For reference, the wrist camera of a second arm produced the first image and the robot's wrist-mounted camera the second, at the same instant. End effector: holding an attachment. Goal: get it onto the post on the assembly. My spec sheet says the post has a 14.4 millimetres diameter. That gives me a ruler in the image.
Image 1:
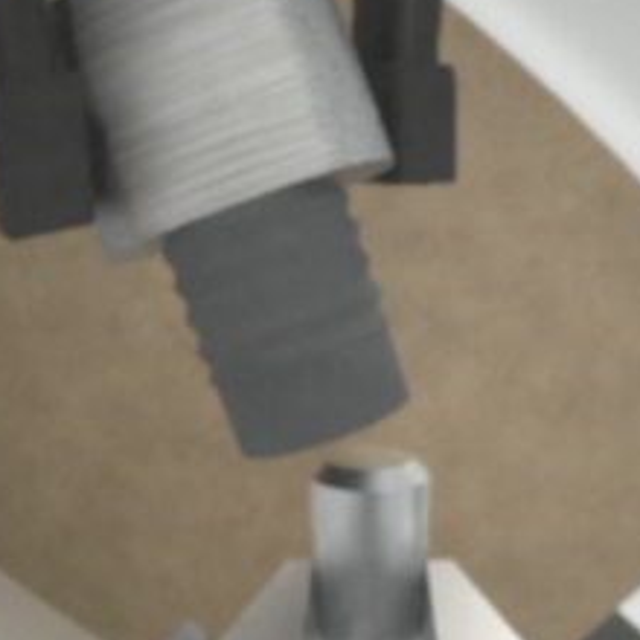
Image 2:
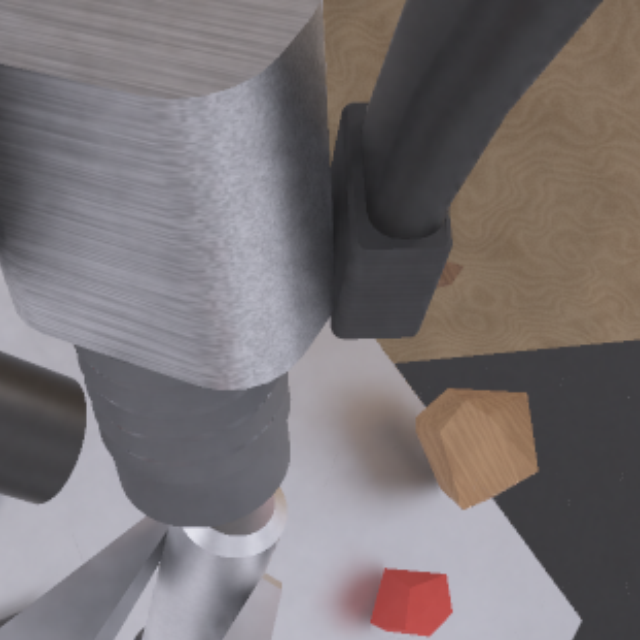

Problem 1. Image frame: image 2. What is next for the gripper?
Swing the attachment's tail end 17° right and 5° to the near side, pivoting on its leading end. Move the attachment 5 mm right and 2 mm to the near side. Then push it straight on.
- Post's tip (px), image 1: [369, 457]
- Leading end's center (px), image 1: [325, 423]
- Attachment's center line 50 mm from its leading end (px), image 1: [190, 36]
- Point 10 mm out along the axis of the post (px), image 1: [369, 375]
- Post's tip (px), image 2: [234, 499]
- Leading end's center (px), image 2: [203, 459]
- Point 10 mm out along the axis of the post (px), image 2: [248, 457]
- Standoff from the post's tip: 4 mm
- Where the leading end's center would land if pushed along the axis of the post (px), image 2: [199, 476]
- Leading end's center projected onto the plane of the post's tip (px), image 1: [325, 456]
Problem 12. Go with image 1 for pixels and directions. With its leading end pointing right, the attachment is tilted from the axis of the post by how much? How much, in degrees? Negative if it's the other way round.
18
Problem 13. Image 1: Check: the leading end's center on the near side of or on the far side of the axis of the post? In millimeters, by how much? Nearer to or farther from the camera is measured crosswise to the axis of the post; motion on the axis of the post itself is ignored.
0 mm
